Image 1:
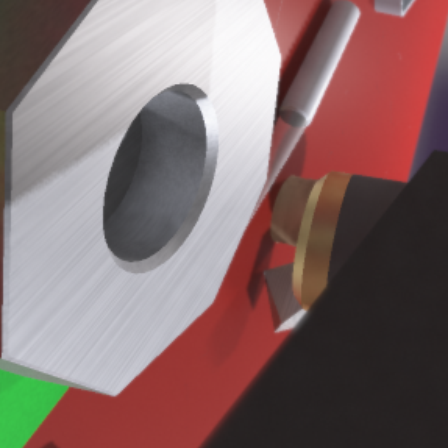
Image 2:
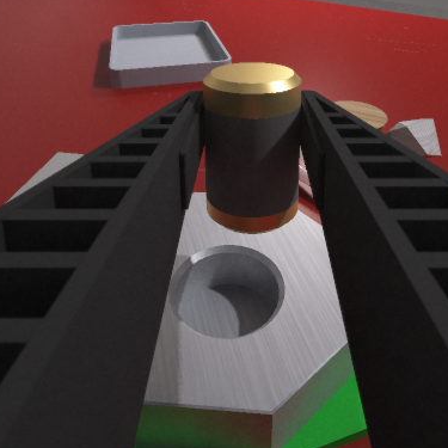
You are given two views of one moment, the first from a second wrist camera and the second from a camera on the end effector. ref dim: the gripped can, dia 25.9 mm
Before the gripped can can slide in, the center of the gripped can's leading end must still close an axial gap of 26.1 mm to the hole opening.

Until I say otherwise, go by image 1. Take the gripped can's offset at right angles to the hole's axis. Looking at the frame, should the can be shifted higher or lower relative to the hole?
Higher

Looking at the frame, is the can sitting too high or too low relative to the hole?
Too low

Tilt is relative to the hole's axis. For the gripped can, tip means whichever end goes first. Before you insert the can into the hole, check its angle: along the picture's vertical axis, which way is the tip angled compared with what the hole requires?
Down

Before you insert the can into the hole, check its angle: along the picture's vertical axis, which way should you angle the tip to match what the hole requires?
Up

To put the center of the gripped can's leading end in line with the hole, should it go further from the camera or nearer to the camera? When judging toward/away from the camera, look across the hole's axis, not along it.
nearer

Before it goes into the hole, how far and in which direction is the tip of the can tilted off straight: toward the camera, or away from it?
5.6° toward the camera

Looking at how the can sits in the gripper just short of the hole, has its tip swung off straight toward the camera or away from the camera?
Its tip has swung 5.6° toward the camera.

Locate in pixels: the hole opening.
(169, 177)

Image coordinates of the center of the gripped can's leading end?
(309, 237)

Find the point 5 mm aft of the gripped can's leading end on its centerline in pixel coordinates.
(336, 241)

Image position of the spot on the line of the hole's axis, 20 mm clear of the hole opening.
(276, 199)

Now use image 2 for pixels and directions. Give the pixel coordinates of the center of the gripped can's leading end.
(252, 210)

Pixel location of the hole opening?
(227, 286)

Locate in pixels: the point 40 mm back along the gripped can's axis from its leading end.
(252, 75)

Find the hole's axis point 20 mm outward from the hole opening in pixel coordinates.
(226, 233)

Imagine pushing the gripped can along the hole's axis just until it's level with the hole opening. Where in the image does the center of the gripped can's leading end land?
(251, 281)

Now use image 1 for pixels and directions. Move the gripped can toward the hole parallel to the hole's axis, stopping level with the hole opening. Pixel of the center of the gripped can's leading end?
(174, 209)

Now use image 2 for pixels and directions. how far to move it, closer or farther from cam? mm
closer, 1.9 mm

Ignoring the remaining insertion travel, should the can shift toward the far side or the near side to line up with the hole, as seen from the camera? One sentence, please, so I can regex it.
It should shift toward the near side.
